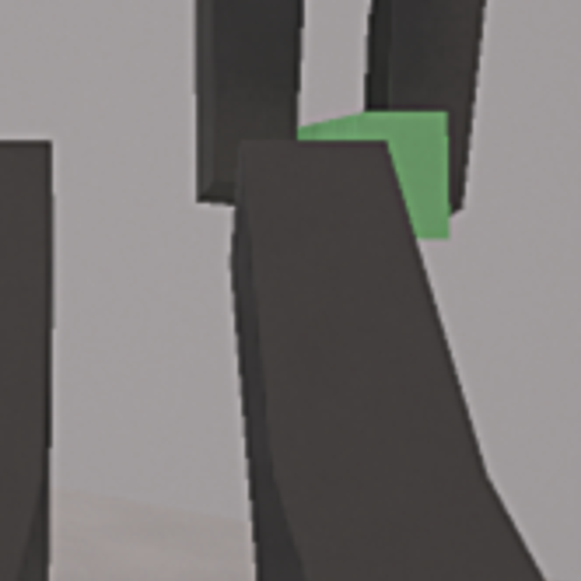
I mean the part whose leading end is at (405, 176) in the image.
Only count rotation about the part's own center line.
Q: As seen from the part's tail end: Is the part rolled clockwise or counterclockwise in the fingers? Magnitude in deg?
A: 7 deg clockwise
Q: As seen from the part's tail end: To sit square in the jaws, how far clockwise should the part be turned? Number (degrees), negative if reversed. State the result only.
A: -7
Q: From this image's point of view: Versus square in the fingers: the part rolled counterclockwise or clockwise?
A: Counterclockwise
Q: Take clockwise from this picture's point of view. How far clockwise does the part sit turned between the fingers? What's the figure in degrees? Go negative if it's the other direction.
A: -7
